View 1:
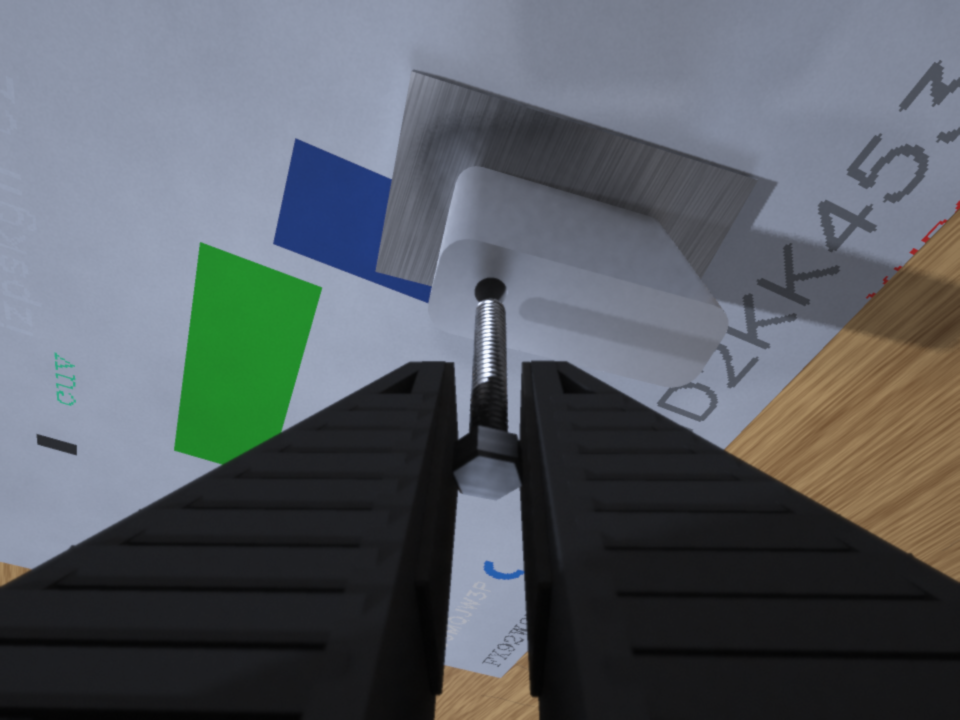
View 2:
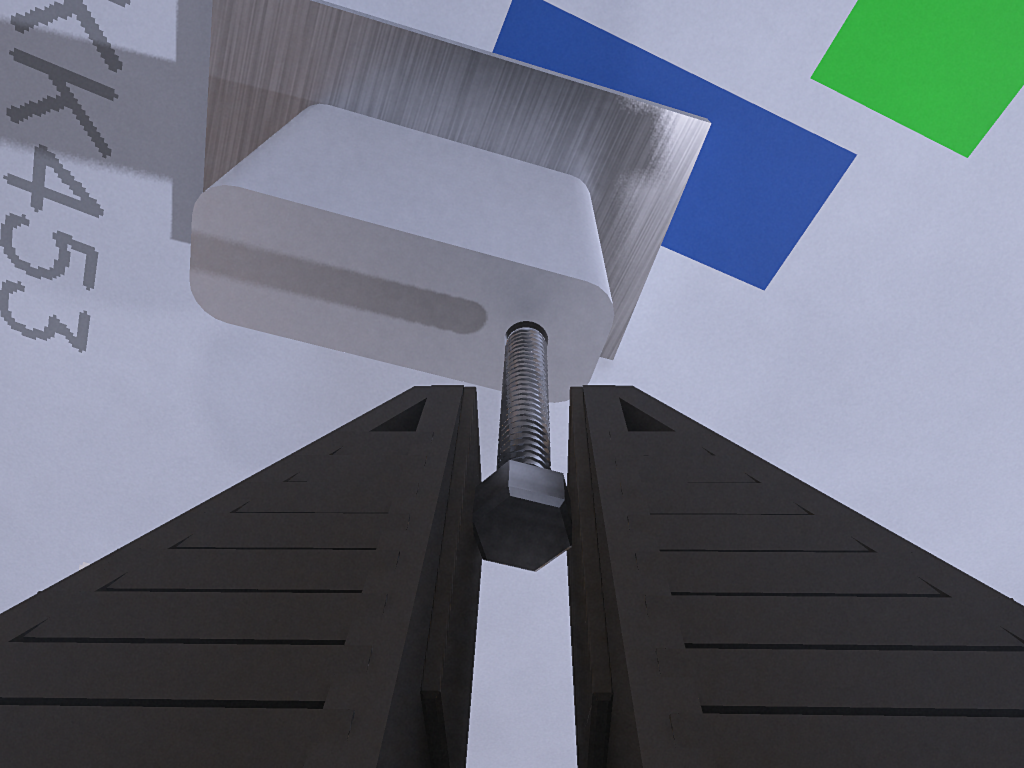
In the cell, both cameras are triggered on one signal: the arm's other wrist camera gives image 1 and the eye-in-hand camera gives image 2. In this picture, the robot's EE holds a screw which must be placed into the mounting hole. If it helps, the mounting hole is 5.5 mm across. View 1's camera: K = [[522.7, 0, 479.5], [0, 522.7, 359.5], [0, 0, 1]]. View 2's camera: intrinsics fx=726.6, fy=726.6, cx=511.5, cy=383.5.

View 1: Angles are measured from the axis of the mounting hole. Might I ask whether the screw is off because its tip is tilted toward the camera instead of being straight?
Yes

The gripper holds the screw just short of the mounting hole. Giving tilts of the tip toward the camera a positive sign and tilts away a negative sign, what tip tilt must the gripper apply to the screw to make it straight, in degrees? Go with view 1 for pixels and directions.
-4°

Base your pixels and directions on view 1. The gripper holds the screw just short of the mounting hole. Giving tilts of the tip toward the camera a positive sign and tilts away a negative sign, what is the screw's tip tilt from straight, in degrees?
+4°

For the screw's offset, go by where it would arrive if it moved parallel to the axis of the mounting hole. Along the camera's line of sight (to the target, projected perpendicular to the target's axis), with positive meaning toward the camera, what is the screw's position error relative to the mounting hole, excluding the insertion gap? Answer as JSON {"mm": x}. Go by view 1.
{"mm": -1.4}

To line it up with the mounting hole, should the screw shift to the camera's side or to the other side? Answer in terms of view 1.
the camera's side

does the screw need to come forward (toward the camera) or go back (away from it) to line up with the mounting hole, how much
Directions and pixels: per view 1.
forward, 1.4 mm
